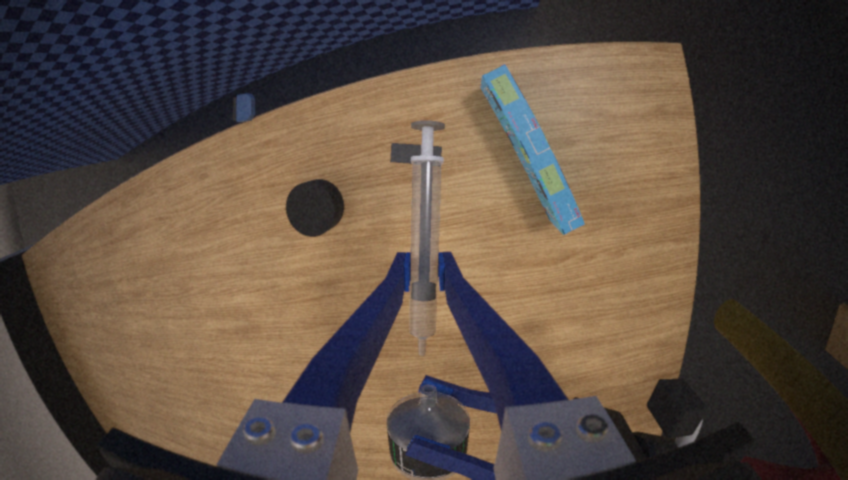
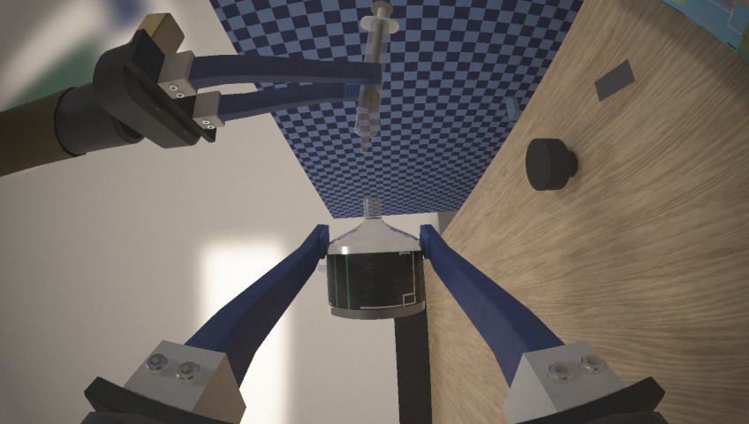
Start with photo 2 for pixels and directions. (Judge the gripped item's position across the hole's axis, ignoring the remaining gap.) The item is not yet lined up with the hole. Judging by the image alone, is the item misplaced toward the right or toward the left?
Toward the left
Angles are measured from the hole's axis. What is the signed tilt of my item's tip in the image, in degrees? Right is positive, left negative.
-8.4°
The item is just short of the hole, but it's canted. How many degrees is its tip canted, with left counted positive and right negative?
+8.4°
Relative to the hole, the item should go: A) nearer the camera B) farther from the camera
A
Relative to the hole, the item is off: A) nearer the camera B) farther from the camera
B
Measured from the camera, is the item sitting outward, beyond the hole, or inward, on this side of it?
Outward
